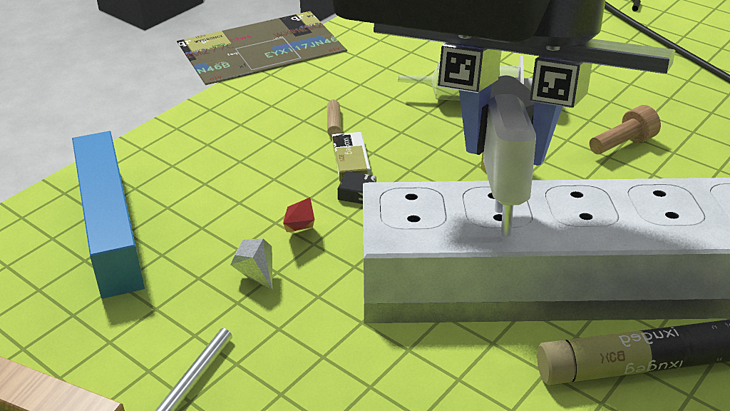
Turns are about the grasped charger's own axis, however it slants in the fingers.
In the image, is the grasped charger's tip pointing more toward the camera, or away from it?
away
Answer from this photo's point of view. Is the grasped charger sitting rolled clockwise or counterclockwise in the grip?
counterclockwise
